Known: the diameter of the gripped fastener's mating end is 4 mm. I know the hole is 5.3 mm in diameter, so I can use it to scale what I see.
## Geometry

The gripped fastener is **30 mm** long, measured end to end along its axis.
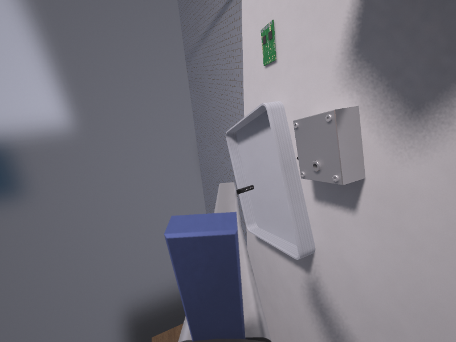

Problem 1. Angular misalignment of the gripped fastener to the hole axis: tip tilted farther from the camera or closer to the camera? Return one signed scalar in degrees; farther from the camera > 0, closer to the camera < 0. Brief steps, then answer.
If it were straight, the gripped fastener would be seen about 66° from end-on
It's seen about 65° from end-on
Its back end leans 66 - 65 = 1° closer to the camera, so its tip points farther from the camera
Answer: 1
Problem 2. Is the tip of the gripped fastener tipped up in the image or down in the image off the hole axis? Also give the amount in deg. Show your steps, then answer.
Tip at [253, 186]
10 mm back along its center line: [242, 190]
If it were straight, that would be at [242, 189]
The difference has a component of 0.5 px down in the image
At about 1.22 px/mm, that's 0.5 / 1.22 = 0.4 mm
Its back end leans asin(0.4 / 10) = 2° that way, so its tip points up in the image
Answer: up, 2°
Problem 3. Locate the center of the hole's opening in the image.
[315, 166]
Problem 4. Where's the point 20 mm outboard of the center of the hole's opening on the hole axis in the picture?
[297, 170]
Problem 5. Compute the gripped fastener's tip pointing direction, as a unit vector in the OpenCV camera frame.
[0.91, -0.25, 0.34]
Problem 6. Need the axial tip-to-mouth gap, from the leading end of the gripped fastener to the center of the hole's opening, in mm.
64.8 mm
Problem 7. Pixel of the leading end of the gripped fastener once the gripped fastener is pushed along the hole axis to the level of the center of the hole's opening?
[314, 170]
